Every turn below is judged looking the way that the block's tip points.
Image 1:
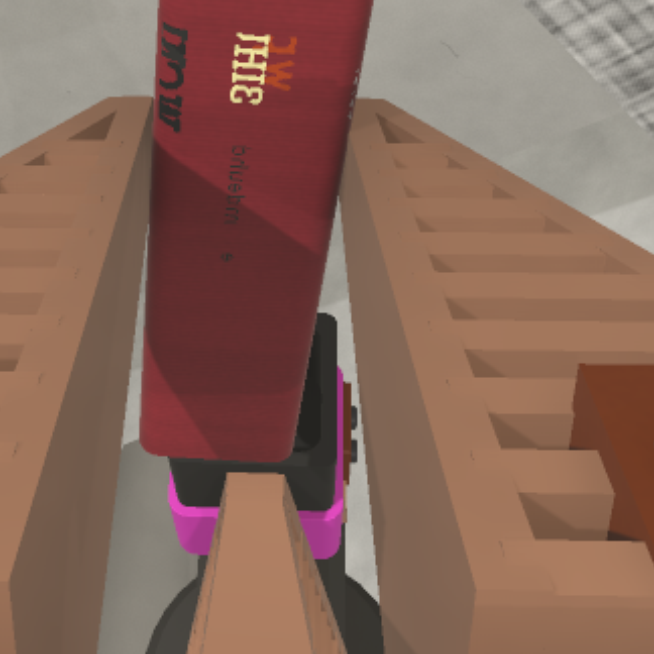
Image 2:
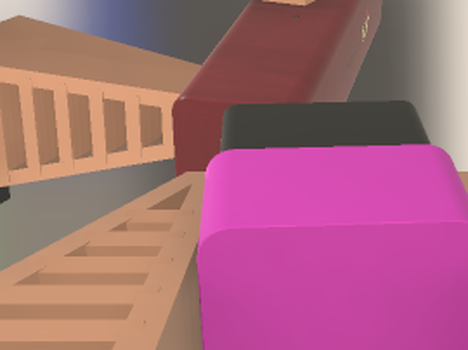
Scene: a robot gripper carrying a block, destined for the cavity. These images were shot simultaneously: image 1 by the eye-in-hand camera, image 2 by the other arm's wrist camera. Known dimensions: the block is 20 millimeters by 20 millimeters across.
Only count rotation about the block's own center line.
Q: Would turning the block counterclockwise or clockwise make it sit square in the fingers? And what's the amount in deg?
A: 0°
